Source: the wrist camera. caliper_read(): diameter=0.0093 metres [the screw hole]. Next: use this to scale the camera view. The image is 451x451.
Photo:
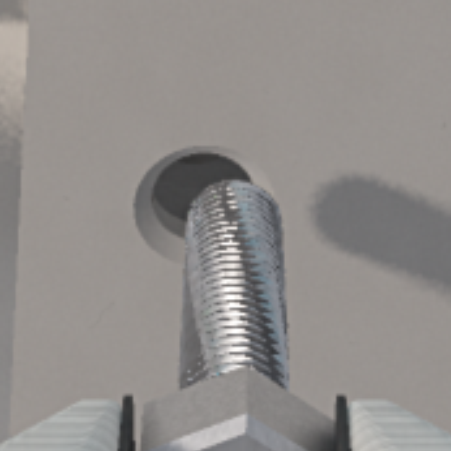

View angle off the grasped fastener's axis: 25°
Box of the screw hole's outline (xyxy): [152, 162, 256, 251]
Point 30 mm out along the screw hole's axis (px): (225, 414)
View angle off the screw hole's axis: 32°
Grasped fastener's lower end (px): (234, 222)
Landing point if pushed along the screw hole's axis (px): (225, 151)
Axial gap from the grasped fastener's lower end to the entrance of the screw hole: 11.5 mm
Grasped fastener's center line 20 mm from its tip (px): (234, 339)
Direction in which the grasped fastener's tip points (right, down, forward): [0.00, -0.53, 0.85]

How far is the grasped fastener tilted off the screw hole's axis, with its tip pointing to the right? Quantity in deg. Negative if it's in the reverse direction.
3

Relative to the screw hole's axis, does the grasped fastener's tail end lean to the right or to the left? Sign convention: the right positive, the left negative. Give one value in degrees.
-3

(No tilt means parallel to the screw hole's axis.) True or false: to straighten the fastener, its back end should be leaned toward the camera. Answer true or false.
false

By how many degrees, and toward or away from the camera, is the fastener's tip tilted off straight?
7 degrees, away from the camera.

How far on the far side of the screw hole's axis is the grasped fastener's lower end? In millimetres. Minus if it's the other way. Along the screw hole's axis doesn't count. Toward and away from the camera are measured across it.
-5.4

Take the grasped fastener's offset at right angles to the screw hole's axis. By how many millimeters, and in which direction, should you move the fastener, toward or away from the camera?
5.4 mm away from the camera
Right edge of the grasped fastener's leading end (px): (280, 217)
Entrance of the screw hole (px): (204, 207)
